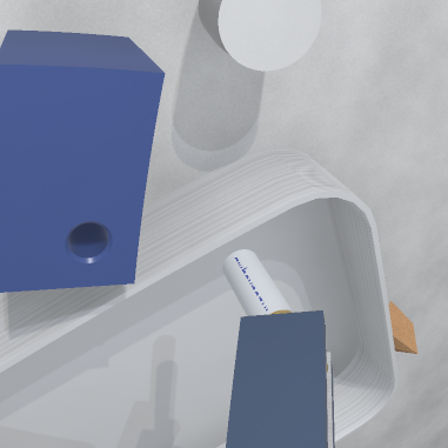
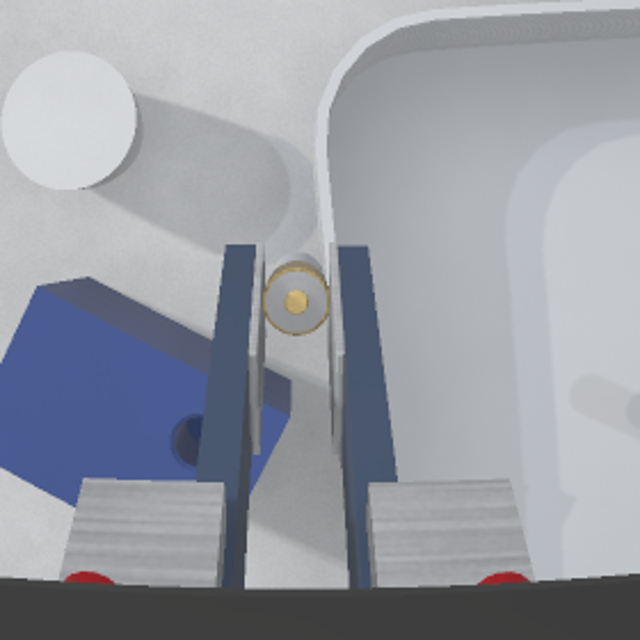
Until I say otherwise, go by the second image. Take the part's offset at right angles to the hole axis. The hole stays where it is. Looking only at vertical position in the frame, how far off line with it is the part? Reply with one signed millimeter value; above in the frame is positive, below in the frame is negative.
+35.7 mm

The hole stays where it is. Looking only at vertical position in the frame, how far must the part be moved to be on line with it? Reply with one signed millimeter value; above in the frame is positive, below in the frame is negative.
-35.7 mm

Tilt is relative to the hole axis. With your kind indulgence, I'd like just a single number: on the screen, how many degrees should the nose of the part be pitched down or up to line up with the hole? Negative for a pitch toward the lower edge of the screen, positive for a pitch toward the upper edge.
-2.3°

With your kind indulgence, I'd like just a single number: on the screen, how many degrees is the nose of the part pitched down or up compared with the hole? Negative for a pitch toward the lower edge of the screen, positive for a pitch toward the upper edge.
+2.3°

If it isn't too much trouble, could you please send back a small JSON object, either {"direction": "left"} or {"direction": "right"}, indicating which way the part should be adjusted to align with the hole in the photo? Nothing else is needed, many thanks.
{"direction": "left"}

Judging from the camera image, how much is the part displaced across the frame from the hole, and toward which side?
20.7 mm toward the right
